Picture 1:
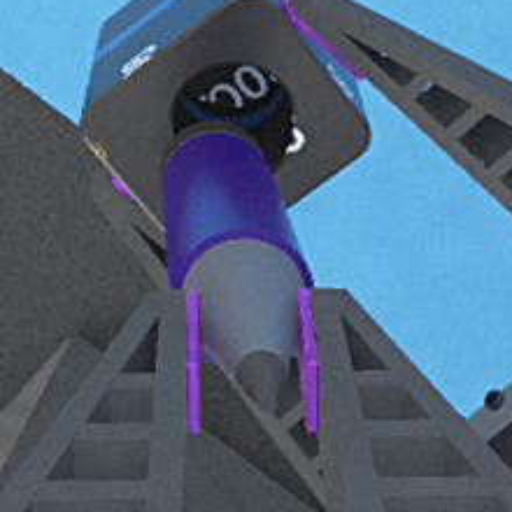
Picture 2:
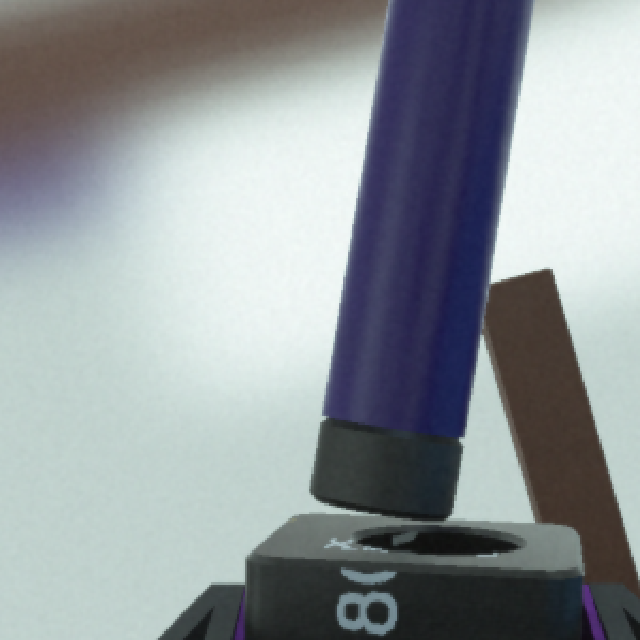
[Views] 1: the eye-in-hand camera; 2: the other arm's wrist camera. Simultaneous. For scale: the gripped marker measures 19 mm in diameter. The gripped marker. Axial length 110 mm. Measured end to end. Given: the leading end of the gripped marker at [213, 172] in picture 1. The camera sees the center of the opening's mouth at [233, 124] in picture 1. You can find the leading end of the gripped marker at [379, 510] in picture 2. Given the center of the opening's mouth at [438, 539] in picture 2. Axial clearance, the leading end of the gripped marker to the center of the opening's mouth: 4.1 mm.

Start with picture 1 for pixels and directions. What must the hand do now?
Tilt the gripped marker's back end 3° left and 8° to the far side, pivoting on its leading end. Shift the gripped marker 4.0 mm right and 7.3 mm to the near side. Then slide it straight in.
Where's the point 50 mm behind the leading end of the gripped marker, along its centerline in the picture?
[231, 251]
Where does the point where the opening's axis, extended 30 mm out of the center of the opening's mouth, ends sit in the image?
[237, 187]
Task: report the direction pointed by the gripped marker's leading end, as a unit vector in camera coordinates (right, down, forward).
[-0.04, -0.13, 0.99]
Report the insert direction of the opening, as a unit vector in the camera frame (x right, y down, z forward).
[0.01, -0.27, 0.96]
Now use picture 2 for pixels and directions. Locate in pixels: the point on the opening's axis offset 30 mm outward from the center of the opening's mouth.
[445, 312]
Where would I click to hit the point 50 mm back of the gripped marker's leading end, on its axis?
[440, 132]
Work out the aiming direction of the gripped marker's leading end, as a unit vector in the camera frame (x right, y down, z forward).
[-0.16, 0.99, -0.02]
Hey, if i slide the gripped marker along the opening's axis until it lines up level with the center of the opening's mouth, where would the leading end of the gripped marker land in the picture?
[378, 541]
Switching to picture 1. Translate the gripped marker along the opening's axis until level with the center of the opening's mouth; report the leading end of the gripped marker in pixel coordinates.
[212, 164]
